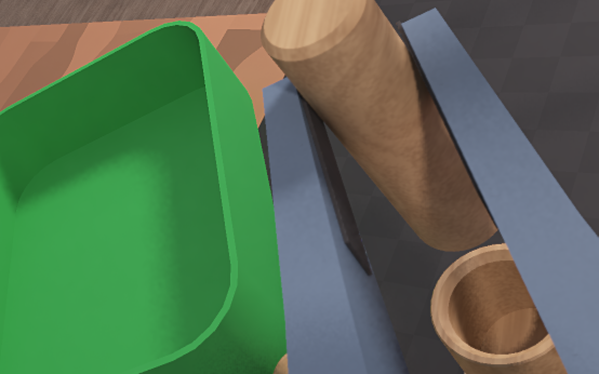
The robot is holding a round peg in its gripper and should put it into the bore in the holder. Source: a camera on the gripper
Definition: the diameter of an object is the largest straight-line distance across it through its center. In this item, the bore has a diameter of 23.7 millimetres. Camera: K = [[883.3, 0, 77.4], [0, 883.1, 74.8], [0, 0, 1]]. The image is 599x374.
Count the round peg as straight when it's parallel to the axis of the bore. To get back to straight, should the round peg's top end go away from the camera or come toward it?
Away

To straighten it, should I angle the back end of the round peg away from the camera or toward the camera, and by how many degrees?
Away from the camera, 3.3 degrees

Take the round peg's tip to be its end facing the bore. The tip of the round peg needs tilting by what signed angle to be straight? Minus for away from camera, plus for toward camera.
+3.3°

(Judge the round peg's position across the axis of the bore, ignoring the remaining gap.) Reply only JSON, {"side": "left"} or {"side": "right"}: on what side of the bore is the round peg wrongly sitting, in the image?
{"side": "right"}

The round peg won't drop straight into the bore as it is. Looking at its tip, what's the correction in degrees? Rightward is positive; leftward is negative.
-2.8°

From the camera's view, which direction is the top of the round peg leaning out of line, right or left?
Left
